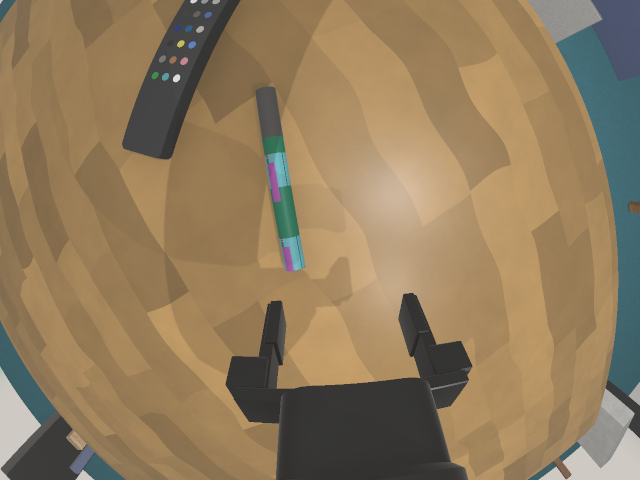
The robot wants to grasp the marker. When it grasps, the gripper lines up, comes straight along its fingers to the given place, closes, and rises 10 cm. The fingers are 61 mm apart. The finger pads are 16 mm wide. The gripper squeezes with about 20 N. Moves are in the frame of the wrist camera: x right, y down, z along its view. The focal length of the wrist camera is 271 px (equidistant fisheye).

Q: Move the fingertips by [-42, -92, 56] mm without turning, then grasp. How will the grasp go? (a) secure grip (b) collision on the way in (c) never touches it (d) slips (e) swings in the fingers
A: a

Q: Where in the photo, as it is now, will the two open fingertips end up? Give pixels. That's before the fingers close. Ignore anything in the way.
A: [238, 168] and [320, 162]

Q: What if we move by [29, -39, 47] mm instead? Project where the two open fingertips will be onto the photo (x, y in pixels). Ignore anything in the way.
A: [335, 239] and [420, 235]

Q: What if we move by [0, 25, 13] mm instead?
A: [288, 347] and [391, 340]

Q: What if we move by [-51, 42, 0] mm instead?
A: [203, 375] and [305, 380]

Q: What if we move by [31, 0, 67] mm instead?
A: [336, 290] and [412, 284]
